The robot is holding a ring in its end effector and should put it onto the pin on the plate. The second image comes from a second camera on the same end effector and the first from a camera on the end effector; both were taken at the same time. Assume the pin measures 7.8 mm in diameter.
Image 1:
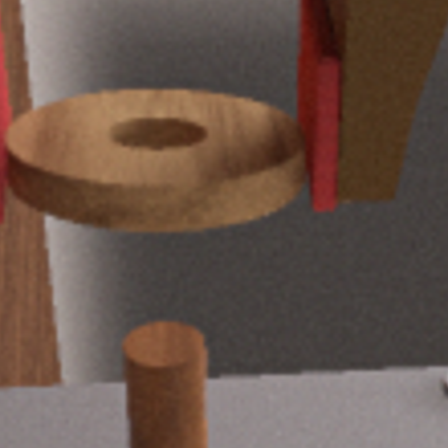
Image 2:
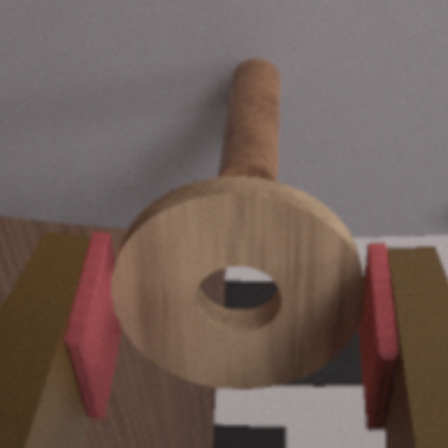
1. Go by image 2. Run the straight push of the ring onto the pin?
Not yet. Tilt the ring's back end 7° farther from the camera, pivoting on its leading end. Then slide it straight on.
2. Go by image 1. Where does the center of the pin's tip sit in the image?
(163, 343)
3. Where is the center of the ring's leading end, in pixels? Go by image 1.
(156, 177)
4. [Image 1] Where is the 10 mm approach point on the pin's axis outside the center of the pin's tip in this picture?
(159, 253)
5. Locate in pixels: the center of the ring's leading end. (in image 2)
(239, 278)
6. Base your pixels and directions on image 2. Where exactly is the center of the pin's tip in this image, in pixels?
(246, 189)
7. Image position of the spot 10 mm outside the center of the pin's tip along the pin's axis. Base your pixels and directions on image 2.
(242, 237)
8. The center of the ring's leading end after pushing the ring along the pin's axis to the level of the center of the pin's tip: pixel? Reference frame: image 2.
(246, 188)
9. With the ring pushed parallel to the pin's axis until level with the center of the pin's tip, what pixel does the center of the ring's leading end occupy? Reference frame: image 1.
(163, 342)
